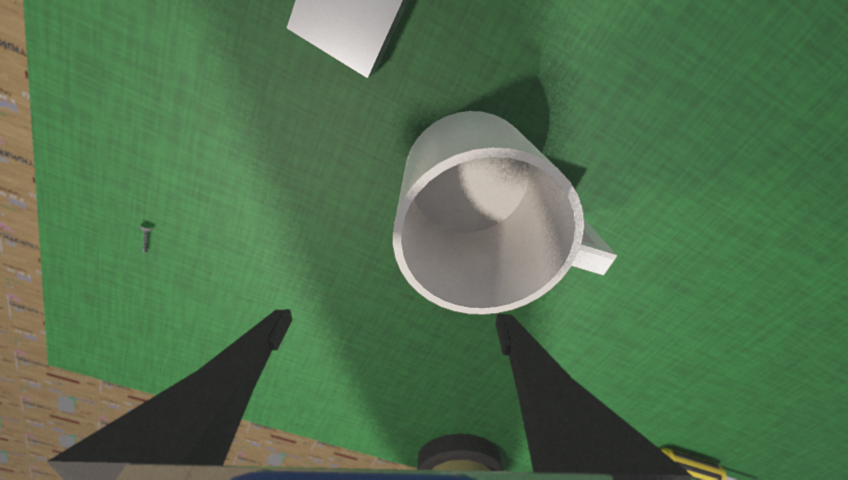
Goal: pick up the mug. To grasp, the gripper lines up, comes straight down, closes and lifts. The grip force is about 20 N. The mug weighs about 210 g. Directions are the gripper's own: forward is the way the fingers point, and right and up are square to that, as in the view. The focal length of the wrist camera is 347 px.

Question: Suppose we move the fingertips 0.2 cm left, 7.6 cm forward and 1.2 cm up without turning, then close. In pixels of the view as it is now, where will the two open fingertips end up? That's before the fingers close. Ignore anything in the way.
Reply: [334, 196] and [469, 198]

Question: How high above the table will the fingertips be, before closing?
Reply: 4.6 cm

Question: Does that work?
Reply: Yes

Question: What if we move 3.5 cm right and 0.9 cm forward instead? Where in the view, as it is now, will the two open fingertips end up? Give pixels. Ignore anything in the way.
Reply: [396, 300] and [588, 304]

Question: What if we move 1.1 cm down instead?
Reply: [297, 337] and [492, 341]

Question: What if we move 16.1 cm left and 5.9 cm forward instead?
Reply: [8, 225] and [150, 228]

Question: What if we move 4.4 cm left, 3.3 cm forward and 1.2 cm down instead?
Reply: [223, 282] and [381, 285]
